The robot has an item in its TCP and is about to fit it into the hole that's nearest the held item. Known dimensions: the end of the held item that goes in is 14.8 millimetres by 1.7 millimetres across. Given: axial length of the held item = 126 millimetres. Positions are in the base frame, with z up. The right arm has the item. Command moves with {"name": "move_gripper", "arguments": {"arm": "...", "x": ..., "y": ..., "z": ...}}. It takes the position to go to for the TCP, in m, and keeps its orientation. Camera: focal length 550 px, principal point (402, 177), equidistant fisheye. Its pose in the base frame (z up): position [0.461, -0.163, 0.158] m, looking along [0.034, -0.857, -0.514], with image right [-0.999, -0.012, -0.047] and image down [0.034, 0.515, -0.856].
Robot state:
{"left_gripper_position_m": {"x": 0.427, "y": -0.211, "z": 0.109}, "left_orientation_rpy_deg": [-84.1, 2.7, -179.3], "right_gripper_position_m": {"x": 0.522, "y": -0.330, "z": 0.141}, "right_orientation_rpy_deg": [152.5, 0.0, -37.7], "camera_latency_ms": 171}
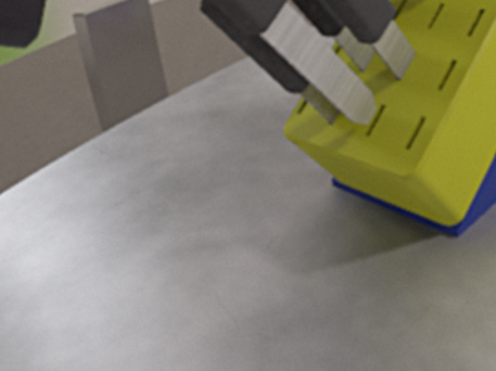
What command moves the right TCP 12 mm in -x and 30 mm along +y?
{"name": "move_gripper", "arguments": {"arm": "right", "x": 0.510, "y": -0.300, "z": 0.141}}
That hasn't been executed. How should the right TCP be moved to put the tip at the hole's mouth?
{"name": "move_gripper", "arguments": {"arm": "right", "x": 0.521, "y": -0.332, "z": 0.139}}
